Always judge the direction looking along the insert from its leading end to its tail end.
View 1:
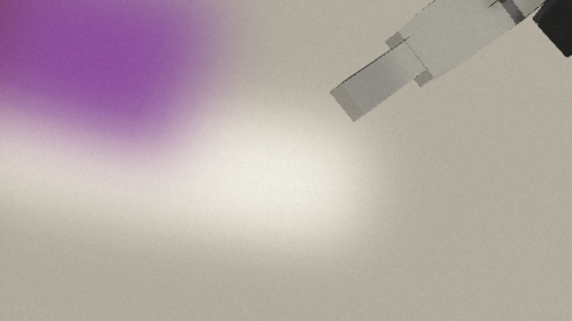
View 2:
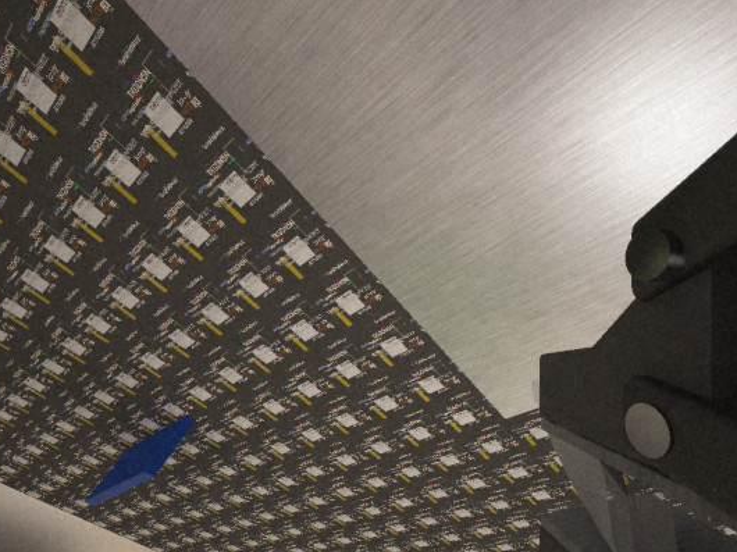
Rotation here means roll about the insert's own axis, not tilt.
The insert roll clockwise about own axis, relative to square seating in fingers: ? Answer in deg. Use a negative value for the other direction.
8

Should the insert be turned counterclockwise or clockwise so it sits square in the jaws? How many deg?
counterclockwise, 8°
